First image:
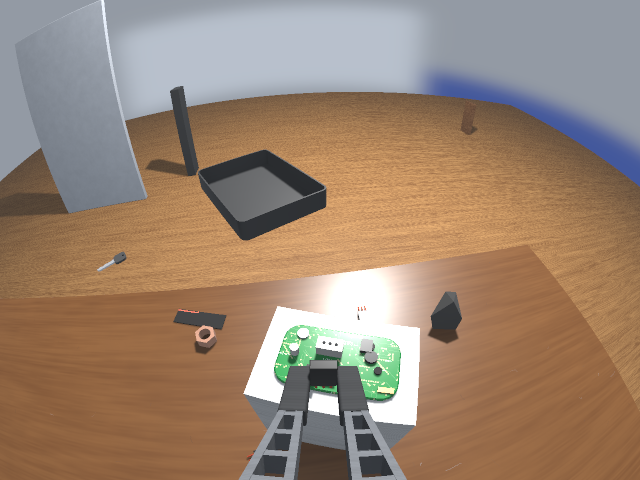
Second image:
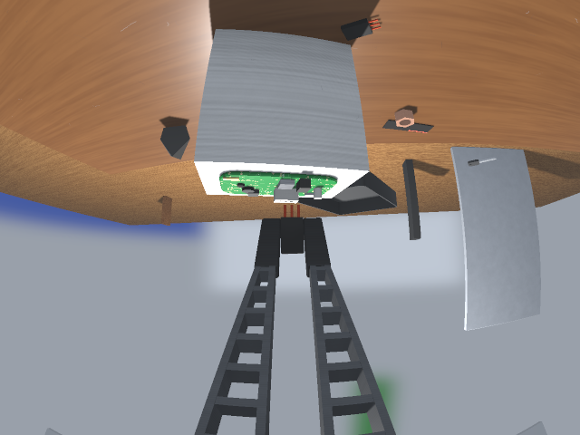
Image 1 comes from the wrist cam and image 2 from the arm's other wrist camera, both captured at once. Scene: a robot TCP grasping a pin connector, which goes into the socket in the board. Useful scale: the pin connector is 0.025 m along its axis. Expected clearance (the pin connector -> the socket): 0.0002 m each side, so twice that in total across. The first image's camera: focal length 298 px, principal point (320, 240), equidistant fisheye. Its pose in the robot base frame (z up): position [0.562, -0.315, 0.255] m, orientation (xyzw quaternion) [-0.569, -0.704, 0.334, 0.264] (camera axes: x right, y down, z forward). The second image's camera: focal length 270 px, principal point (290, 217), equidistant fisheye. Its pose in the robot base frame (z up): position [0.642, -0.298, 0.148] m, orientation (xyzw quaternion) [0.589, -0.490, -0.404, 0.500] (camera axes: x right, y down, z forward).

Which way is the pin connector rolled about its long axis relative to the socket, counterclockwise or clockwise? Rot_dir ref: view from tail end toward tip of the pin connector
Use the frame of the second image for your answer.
counterclockwise

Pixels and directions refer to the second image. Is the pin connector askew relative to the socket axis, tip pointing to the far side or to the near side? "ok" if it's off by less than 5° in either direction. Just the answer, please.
ok

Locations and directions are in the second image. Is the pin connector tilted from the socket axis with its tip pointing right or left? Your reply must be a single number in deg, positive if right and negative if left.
0

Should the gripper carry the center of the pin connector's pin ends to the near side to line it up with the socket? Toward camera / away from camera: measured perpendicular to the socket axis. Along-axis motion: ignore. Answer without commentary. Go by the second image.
no

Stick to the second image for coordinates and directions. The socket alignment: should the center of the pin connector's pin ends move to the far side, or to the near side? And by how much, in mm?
far side, 30 mm

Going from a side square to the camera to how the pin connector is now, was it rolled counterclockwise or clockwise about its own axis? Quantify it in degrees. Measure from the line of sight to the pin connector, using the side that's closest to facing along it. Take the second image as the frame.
Hard to tell from this view: probably between 22° clockwise and 7° counterclockwise. I'd look again from closer, or from another side.
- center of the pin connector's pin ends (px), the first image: (323, 387)
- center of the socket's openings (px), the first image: (330, 343)
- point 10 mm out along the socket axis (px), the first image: (330, 334)
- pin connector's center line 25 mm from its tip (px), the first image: (323, 364)
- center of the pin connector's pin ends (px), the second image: (291, 205)
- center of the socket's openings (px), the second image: (285, 201)
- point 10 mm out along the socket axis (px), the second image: (286, 216)
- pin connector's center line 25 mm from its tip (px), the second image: (292, 253)
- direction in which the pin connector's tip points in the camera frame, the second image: [-0.01, -0.98, 0.17]
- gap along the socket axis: 9 mm
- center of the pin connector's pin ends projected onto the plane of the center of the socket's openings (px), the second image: (291, 188)
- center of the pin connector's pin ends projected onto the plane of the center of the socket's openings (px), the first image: (323, 393)
